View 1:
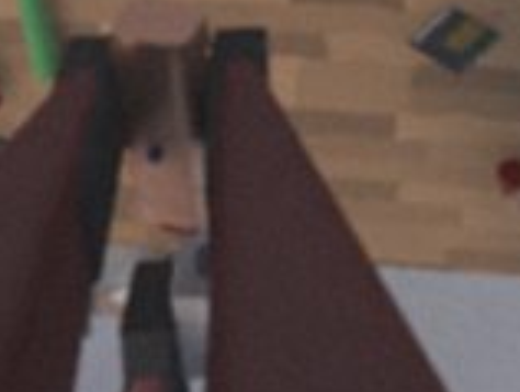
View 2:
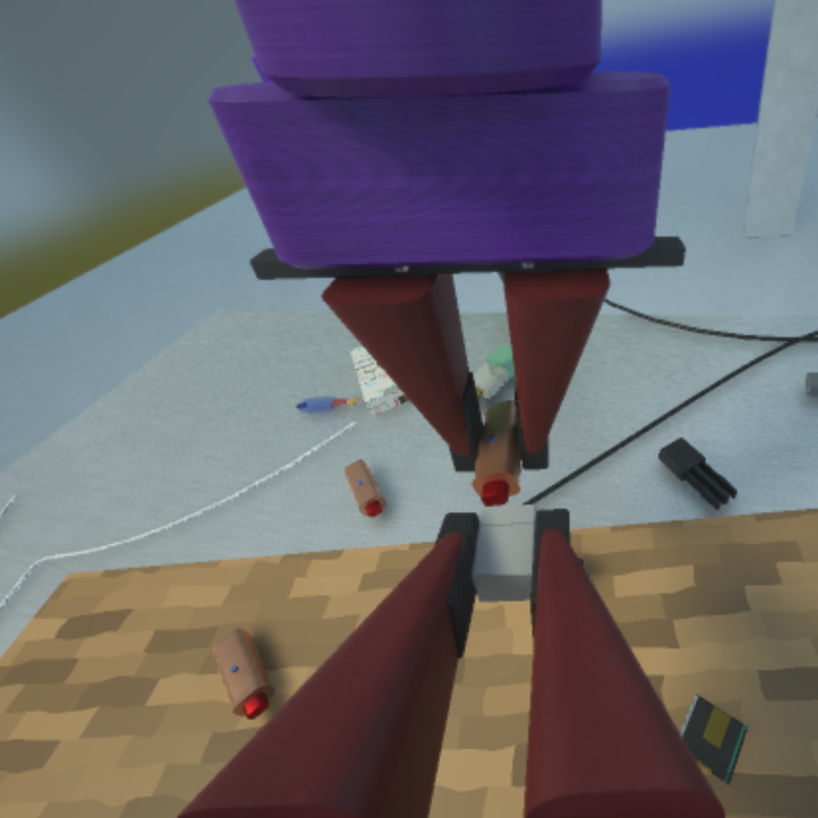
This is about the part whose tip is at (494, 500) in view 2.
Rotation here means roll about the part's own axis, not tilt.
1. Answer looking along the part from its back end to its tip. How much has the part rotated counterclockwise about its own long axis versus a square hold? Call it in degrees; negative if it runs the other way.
-16.8
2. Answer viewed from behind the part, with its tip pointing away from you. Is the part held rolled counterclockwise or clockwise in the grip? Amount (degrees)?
Clockwise, 16.8 degrees
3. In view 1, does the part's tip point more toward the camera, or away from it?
Away
